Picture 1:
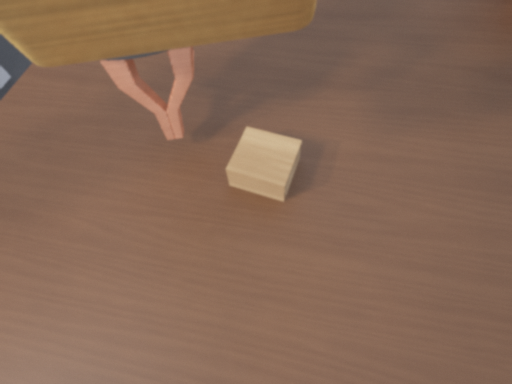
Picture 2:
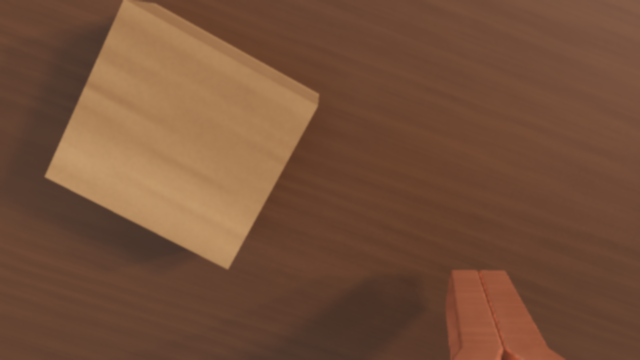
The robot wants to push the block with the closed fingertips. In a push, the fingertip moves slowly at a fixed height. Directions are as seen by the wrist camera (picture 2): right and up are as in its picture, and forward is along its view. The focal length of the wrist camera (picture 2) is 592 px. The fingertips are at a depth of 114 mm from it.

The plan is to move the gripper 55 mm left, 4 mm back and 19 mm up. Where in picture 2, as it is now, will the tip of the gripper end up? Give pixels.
(185, 191)

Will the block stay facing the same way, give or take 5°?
No.

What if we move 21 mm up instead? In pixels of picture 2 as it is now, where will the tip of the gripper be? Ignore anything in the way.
(474, 181)
